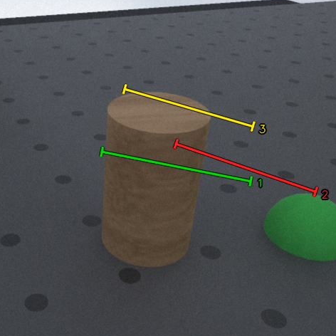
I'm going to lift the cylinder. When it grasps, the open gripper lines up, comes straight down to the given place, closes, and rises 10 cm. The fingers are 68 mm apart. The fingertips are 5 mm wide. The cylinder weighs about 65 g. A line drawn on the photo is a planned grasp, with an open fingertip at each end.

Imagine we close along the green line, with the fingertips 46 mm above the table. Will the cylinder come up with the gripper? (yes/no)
yes
